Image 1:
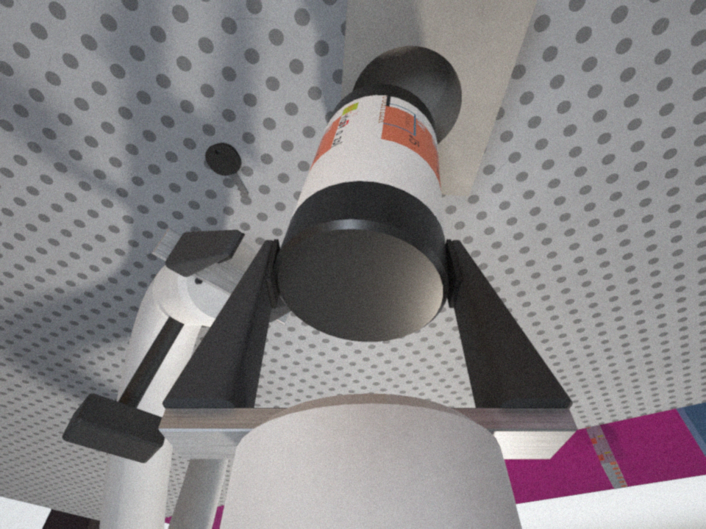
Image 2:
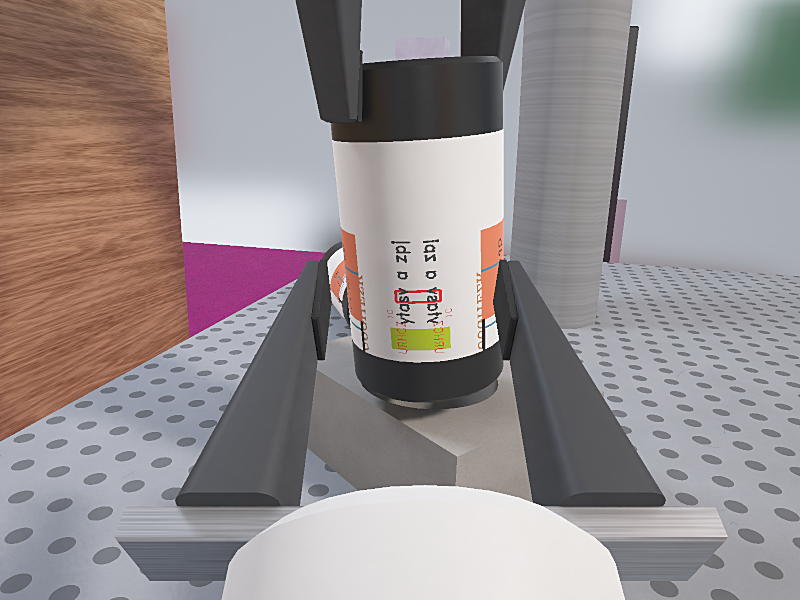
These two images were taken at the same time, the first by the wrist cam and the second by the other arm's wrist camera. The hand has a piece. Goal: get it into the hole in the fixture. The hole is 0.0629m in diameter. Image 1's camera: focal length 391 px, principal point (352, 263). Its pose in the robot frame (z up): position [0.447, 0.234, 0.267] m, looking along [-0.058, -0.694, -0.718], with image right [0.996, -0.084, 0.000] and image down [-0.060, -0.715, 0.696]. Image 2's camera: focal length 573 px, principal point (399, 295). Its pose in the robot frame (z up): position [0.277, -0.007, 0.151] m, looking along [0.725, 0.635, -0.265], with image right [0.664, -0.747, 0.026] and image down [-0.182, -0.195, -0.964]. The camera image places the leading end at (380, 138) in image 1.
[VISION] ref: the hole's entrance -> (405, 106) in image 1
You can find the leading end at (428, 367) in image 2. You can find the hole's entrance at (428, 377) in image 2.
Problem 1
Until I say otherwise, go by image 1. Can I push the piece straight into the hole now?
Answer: No. Tilt the piece's rear end 6 degrees right, pivoting on its leading end. Move the piece 17 mm right and 9 mm towards the camera. Then push it straight in.
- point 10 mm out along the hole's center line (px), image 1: (407, 114)
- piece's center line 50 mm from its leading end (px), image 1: (373, 187)
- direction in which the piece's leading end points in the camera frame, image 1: [0.12, -0.69, 0.72]
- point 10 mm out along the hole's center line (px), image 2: (429, 357)
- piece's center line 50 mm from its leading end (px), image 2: (423, 251)
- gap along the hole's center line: 13 mm
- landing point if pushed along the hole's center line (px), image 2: (427, 395)
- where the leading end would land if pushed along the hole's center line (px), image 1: (379, 128)

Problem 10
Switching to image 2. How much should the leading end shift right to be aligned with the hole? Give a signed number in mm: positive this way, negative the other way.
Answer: 0

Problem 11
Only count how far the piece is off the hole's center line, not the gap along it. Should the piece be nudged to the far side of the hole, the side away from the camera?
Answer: Yes

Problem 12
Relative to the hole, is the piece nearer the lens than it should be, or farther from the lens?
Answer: Nearer
